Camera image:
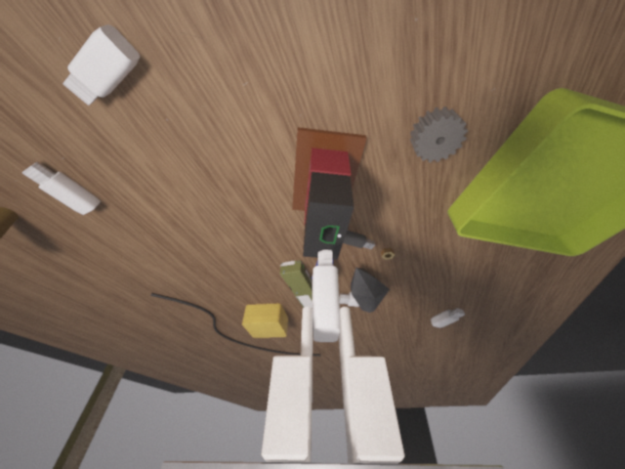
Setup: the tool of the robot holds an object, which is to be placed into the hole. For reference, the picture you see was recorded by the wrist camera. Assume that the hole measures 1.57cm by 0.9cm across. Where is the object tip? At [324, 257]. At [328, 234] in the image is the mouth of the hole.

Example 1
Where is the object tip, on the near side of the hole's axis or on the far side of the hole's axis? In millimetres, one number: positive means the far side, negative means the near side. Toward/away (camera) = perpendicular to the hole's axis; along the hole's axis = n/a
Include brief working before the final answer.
Leading end at [324, 257], hole at [328, 234]
Gap along the axis ≈ 16.3 mm
Pushed straight in, it lands at [324, 238]
Its miss has a component of 3.9 px to the far side
Scale that way ≈ 0.96 px/mm
Offset = 3.9 / 0.96 = 4.1 mm
Answer: 4.1

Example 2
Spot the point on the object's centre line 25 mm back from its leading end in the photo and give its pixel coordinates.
[325, 291]

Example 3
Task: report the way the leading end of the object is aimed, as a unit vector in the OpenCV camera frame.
[0.02, -0.73, 0.68]
